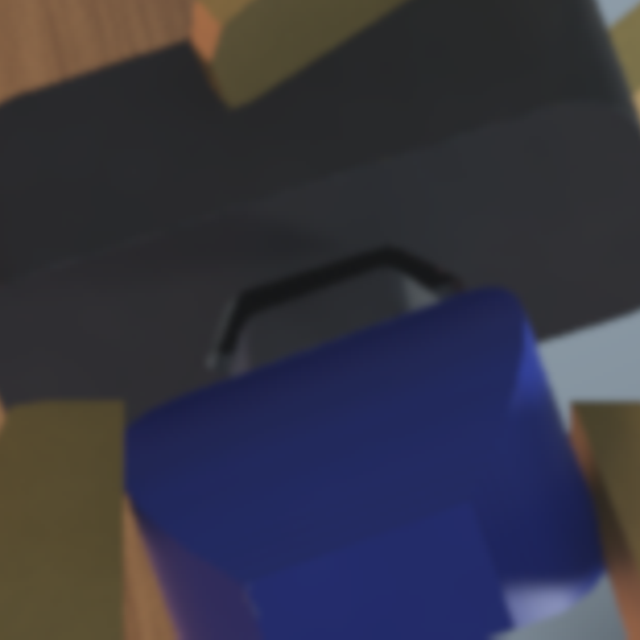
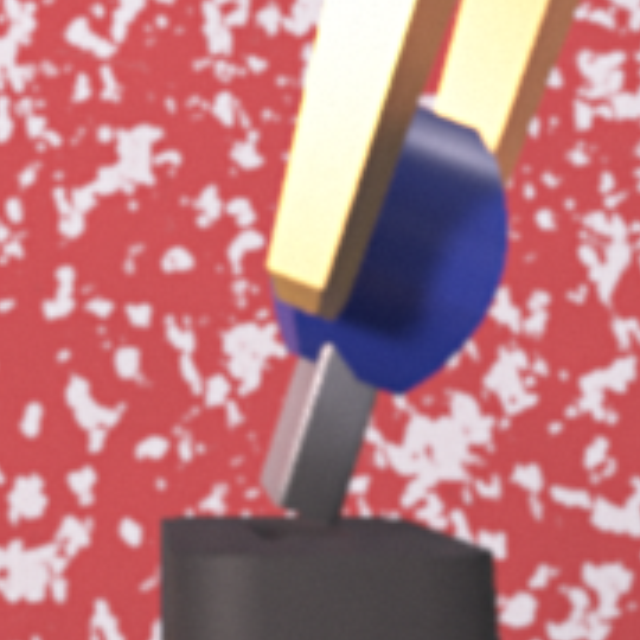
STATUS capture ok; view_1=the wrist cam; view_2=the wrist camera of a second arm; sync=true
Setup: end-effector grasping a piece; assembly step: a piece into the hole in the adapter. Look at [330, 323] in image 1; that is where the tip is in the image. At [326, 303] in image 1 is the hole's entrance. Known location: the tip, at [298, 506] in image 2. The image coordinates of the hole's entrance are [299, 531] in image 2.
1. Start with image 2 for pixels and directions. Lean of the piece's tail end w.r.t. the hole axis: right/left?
right
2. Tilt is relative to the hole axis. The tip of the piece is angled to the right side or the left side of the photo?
It is angled to the left side.
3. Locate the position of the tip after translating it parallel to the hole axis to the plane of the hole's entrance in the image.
[299, 531]
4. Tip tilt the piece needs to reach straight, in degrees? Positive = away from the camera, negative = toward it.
-2°
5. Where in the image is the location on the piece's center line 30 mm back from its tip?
[407, 157]
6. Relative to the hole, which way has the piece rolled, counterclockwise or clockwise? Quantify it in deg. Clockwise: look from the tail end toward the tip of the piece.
0°
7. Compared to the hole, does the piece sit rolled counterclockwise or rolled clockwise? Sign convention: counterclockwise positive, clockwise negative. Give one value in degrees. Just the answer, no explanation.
0
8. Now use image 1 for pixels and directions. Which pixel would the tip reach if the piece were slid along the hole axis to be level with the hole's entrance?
[326, 303]
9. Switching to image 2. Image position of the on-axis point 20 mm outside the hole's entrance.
[290, 276]
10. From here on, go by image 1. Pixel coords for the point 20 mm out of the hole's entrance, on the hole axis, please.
[369, 541]
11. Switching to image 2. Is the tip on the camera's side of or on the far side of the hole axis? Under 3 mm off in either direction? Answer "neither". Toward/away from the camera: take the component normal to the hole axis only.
neither
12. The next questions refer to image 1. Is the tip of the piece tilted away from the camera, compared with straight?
Yes
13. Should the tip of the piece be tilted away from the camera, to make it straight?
No
